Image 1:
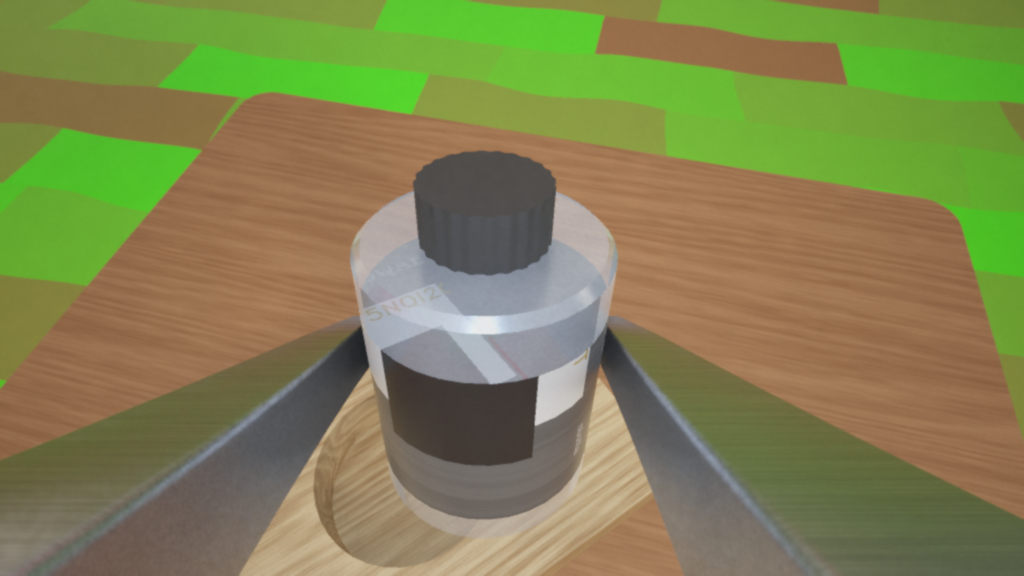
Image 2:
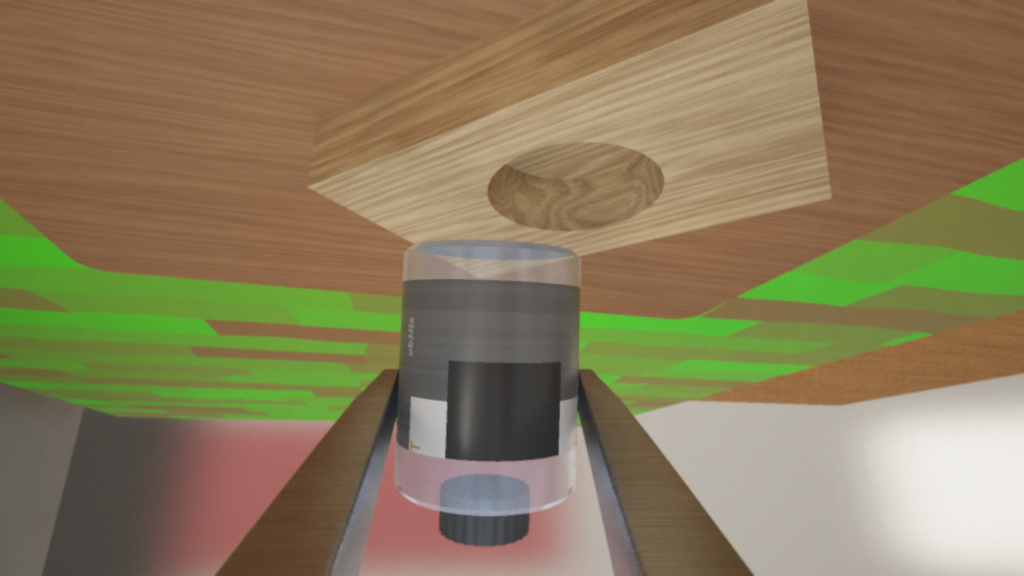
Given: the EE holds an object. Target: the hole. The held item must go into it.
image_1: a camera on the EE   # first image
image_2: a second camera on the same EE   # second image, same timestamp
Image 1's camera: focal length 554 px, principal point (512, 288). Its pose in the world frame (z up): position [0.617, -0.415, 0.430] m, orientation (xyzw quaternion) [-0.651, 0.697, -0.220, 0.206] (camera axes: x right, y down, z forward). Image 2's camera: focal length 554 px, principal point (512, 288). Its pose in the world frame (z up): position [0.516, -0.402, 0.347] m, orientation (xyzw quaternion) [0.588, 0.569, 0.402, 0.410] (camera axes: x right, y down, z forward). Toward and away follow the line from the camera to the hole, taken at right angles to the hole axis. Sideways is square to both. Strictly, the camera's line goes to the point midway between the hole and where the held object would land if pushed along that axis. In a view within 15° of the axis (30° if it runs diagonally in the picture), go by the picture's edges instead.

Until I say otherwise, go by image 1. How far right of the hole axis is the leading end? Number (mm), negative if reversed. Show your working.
Leading end at (486, 449), hole at (405, 467)
Gap along the axis ≈ 20.8 mm
Pushed straight in, it lands at (488, 472)
Its miss has a component of 78.4 px right
Scale that way ≈ 3.36 px/mm
Offset = 78.4 / 3.36 = 23.3 mm
Answer: 23.3

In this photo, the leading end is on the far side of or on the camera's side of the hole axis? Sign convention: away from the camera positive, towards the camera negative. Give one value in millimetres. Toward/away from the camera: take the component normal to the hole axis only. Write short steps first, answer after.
Image 1: leading end at (486, 449), hole at (405, 467)
Image 2: leading end at (493, 251), hole at (574, 193)
Let g be the gap along the axis, d the offset away from image 1's camera, and s the offset to the right in image 1
s ≈ 23.4 mm
In image 1 it looks -6.6 mm out along the axis: 0.34 g + 0.92 d - 0.18 s = -6.6
In image 2 it looks 15.4 mm out along the axis: 0.87 g + 0.48 d + 0.09 s = 15.4
Solving: g = 21.0 mm, d = -10.4 mm
Answer: -10.4

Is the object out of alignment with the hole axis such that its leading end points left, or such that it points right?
left

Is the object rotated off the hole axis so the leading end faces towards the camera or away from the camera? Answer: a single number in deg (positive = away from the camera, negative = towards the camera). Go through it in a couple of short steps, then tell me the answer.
Leading end at (486, 449)
50 mm back along its center line: (485, 309)
If it were straight, that would be at (476, 364)
The difference has a component of 54.5 px away from the camera
At about 4.19 px/mm, that's 54.5 / 4.19 = 13.0 mm
Its rear end leans asin(13.0 / 50) = 15° that way, so its leading end points towards the camera
Answer: -15

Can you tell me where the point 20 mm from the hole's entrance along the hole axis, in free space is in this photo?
(394, 445)

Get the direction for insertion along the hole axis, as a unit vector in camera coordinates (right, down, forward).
[0.00, 0.57, 0.82]

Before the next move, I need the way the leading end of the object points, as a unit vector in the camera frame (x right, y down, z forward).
[-0.03, 0.79, 0.62]

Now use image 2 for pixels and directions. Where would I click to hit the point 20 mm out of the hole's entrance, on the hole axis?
(577, 251)

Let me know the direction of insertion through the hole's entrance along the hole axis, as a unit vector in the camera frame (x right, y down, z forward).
[-0.01, -0.94, 0.34]

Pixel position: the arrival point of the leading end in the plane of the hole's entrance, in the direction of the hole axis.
(493, 190)

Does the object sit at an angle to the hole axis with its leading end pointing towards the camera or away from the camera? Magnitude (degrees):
17° towards
